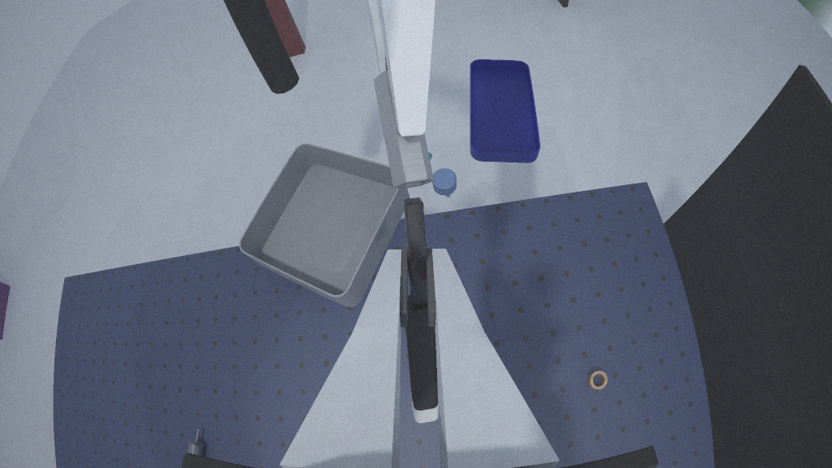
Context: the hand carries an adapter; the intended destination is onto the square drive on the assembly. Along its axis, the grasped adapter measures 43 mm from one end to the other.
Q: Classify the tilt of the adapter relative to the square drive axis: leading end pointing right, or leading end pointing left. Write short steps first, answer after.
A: Leading end at (414, 184)
10 mm back along its center line: (408, 157)
If it were straight, that would be at (412, 157)
The difference has a component of 3.7 px left
At about 2.8 px/mm, that's 3.7 / 2.8 = 1.3 mm
Its rear end leans asin(1.3 / 10) = 7° that way, so its leading end points right
So: Right
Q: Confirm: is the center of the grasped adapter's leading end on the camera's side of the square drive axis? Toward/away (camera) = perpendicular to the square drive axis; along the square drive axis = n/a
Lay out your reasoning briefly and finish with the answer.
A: Leading end at (414, 184), square drive at (413, 200)
Gap along the axis ≈ 5.2 mm
Pushed straight on, it lands at (414, 198)
Its miss has a component of 2.1 px away from the camera
Scale that way ≈ 0.9 px/mm
Offset = 2.1 / 0.9 = 2.3 mm
So: No
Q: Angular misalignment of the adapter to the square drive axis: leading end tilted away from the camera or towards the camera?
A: Towards
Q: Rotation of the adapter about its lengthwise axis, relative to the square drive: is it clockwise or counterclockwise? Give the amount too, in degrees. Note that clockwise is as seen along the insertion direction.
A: Counterclockwise, 2°
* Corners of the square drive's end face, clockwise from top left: (404, 198), (419, 197), (421, 201), (407, 203)
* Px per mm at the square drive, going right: 2.8
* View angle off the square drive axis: 71°
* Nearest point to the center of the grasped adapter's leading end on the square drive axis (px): (412, 186)
